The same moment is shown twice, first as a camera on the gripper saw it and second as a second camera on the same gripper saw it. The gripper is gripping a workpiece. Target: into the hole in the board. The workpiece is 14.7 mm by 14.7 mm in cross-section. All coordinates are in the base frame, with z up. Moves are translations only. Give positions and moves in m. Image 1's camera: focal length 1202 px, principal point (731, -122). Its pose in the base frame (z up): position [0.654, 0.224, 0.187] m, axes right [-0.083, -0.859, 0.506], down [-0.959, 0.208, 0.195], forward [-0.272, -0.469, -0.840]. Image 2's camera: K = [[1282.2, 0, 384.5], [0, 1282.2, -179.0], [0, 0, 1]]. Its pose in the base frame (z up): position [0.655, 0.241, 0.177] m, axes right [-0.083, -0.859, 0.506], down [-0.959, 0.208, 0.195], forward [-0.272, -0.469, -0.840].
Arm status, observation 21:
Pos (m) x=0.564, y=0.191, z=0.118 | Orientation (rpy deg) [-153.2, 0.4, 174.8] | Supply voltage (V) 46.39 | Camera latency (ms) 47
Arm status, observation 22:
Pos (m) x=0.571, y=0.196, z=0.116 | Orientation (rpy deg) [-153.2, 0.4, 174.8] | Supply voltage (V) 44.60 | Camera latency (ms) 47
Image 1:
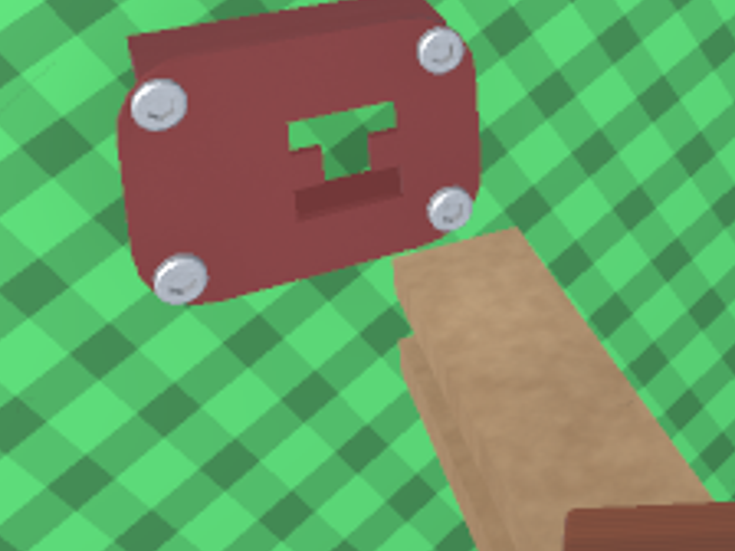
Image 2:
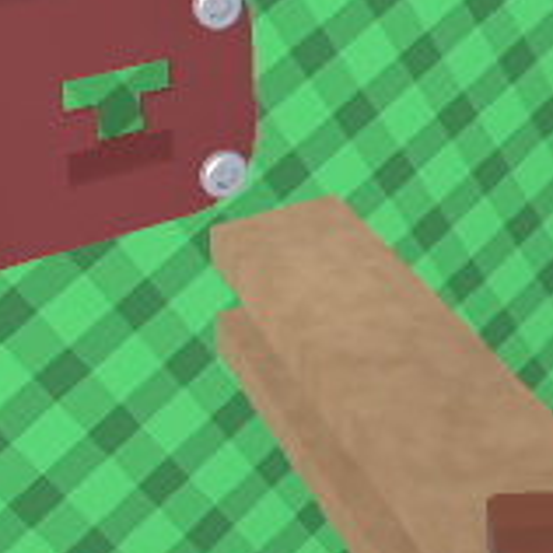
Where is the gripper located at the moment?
x=0.571, y=0.196, z=0.116
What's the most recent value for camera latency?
47 ms
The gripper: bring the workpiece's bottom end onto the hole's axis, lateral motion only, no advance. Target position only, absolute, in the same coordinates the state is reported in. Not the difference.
x=0.572, y=0.199, z=0.116
